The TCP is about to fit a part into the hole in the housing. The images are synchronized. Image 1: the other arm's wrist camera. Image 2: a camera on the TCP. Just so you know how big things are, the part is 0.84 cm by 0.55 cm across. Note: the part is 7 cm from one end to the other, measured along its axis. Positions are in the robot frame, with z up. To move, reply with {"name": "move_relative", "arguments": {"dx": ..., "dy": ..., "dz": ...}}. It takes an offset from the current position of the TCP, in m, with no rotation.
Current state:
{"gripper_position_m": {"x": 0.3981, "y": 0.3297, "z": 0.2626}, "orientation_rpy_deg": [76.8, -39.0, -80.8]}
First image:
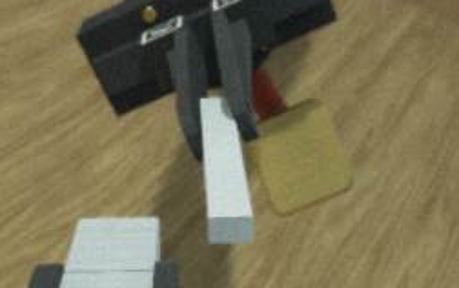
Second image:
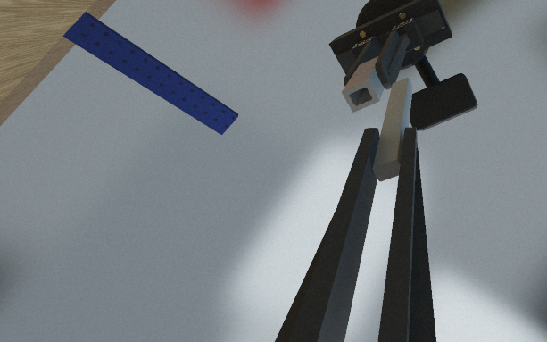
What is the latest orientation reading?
[76.8, -39.0, -80.8]
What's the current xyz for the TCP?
{"x": 0.3981, "y": 0.3297, "z": 0.2626}
